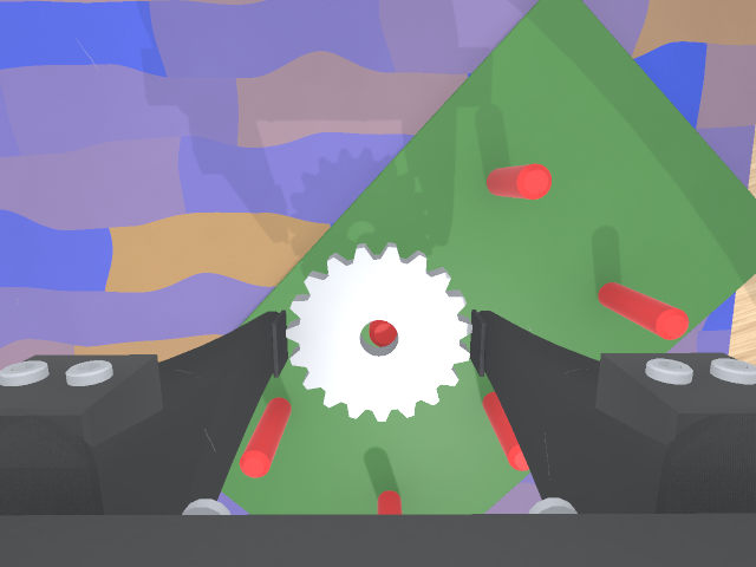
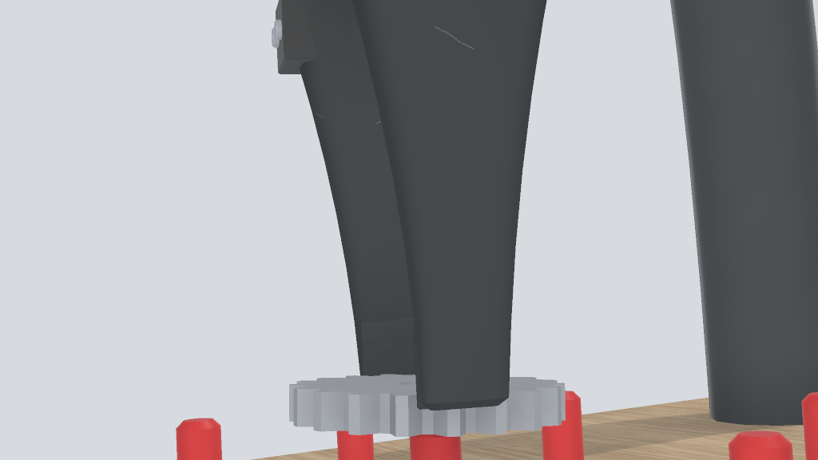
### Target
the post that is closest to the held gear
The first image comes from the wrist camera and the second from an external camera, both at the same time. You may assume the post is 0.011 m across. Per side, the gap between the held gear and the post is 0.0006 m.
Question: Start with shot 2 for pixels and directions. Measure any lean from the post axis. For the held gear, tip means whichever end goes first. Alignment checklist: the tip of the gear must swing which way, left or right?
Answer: right

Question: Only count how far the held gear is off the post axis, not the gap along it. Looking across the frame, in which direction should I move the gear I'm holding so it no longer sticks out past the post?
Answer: To the right.

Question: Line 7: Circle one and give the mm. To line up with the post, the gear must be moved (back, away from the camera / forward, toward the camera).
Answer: Back, away from the camera, 2.4 mm
